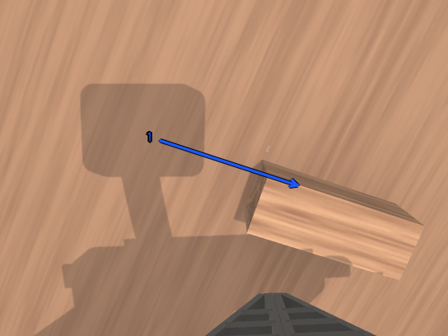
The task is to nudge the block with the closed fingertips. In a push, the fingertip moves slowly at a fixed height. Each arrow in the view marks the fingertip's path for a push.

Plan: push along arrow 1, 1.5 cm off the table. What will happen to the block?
It slides, and turns clockwise by about 10° (seen from above).
